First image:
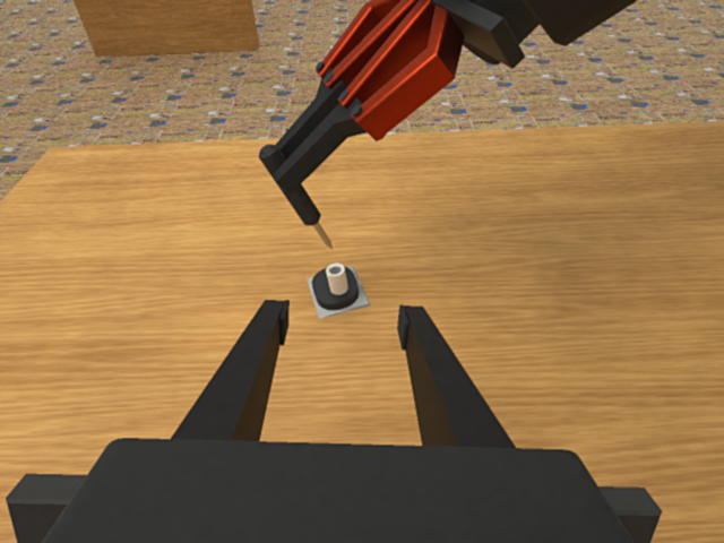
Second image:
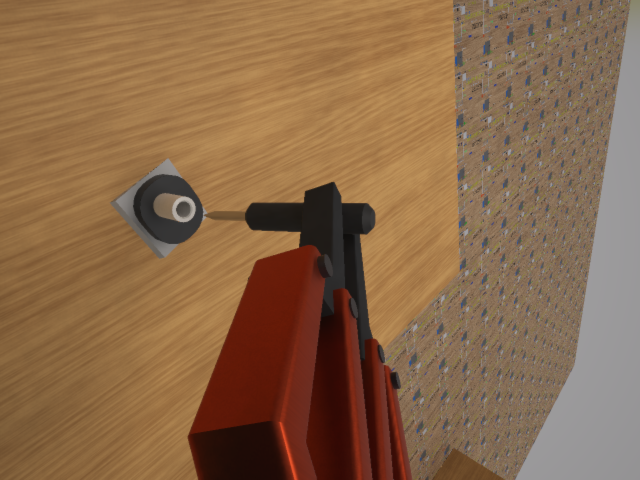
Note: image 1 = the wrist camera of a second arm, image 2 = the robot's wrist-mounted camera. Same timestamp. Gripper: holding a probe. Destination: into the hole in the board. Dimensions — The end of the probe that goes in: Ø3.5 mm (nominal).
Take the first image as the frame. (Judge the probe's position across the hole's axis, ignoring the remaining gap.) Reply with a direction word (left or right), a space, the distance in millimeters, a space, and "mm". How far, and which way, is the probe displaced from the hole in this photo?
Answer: right 0.9 mm
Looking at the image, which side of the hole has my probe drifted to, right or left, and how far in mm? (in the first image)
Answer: Right, 0.9 mm
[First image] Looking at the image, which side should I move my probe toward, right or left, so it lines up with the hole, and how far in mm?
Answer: Left, 0.9 mm
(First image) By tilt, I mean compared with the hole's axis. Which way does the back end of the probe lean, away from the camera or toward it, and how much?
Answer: Away from the camera, 5.3 degrees.
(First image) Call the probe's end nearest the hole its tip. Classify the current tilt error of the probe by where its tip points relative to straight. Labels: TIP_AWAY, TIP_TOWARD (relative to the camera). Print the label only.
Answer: TIP_TOWARD
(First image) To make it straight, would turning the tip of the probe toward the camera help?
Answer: No
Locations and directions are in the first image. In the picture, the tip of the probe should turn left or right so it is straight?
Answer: left
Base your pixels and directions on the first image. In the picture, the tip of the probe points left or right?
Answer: right
